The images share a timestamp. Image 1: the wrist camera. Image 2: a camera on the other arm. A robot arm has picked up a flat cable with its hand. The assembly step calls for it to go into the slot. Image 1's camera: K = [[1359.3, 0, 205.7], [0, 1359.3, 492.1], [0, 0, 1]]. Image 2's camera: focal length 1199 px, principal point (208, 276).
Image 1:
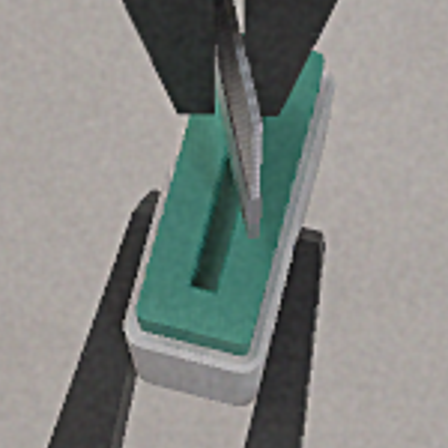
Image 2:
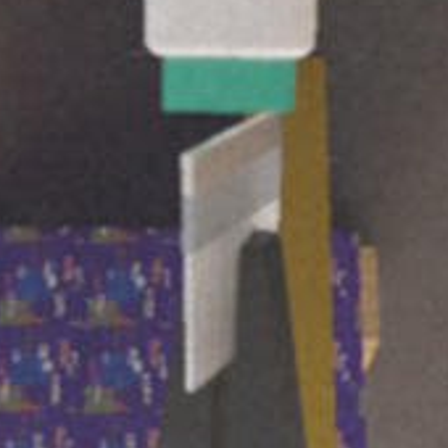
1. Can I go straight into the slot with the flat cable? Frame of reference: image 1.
Not yet. Turn the flat cable 27.0 degrees clockwise, as seen from its back end. Move the flat cable 2.3 mm to the near side. Then slide it straight in.
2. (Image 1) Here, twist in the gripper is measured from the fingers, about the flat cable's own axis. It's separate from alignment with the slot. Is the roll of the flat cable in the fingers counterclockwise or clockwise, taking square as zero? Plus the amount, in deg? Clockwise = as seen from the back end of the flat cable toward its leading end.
counterclockwise, 12.8 degrees
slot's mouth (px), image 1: (231, 183)
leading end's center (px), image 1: (230, 136)
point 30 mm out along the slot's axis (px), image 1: (233, 42)
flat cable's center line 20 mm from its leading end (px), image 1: (229, 33)
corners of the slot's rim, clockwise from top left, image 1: (246, 79), (271, 85), (215, 291), (190, 284)
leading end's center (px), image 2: (234, 130)
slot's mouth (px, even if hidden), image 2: (229, 75)
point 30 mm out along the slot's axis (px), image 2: (224, 352)
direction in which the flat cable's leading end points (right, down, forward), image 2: [0.00, -0.93, -0.38]
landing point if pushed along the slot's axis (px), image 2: (236, 71)
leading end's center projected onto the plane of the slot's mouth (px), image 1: (230, 161)
